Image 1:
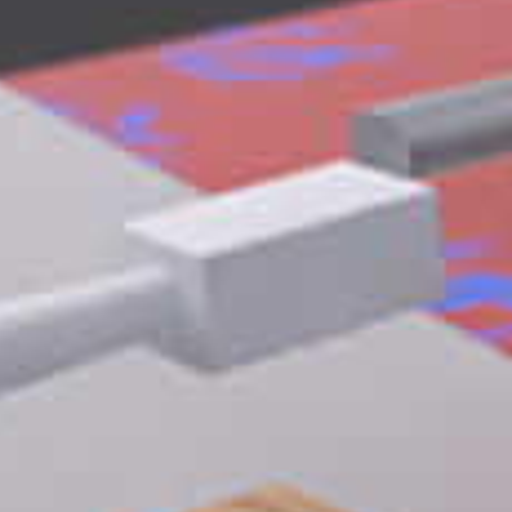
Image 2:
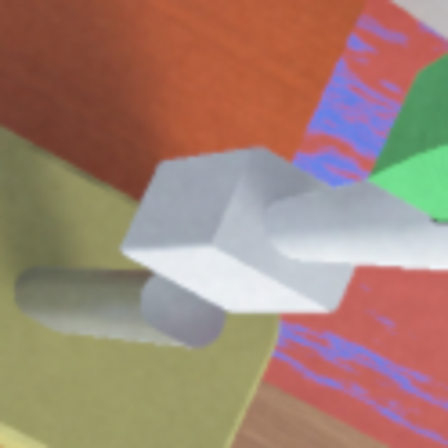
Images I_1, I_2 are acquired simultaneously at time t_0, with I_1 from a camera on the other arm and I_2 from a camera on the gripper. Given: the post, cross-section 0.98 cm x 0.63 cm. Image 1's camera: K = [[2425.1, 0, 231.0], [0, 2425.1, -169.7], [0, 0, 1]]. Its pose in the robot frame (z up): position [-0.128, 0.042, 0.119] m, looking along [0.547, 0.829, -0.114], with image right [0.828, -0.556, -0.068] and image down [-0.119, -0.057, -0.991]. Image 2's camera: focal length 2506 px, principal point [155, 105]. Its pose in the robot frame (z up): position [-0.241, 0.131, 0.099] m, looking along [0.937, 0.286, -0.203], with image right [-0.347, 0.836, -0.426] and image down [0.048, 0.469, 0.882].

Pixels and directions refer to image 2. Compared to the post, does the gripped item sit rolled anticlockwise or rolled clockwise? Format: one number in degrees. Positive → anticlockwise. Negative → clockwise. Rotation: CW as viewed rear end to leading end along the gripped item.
0
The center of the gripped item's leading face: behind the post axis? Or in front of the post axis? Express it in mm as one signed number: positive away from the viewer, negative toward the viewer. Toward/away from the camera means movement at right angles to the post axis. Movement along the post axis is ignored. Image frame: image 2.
1.1
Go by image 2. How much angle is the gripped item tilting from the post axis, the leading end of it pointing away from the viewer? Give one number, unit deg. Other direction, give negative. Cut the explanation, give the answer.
-1
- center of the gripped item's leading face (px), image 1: [393, 229]
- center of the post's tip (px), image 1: [377, 147]
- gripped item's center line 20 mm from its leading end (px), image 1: [210, 285]
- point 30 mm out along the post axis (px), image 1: [94, 214]
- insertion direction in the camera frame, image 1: [0.83, -0.12, 0.55]
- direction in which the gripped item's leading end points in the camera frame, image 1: [0.82, -0.15, 0.55]
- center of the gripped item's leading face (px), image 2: [196, 236]
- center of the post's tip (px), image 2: [183, 309]
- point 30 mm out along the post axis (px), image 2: [299, 318]
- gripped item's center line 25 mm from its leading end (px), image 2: [296, 228]
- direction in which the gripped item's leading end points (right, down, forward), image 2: [-0.36, 0.08, 0.93]
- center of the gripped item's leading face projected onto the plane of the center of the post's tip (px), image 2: [195, 236]
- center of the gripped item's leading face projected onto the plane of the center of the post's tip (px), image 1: [396, 229]
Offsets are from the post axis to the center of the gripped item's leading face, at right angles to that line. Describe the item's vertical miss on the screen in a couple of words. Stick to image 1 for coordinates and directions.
Too far down
